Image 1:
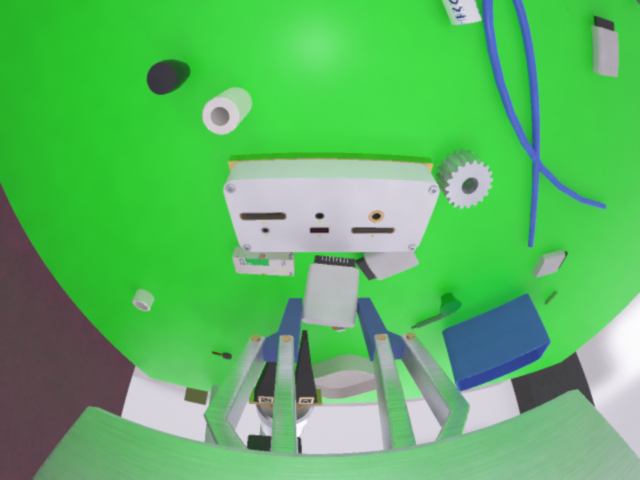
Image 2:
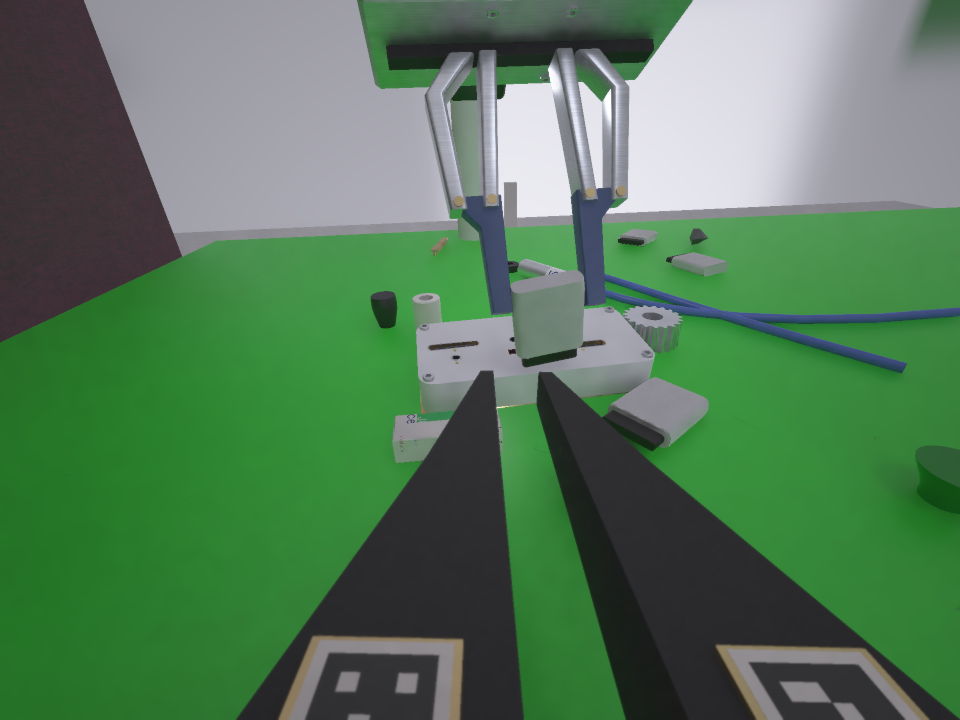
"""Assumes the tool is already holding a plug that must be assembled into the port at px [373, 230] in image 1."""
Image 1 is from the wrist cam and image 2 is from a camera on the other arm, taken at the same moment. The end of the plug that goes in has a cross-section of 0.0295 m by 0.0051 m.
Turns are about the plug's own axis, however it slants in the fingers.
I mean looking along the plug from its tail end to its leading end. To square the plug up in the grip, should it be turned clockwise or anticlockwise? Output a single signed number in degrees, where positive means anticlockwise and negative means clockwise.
0
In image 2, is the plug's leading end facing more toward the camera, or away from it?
away
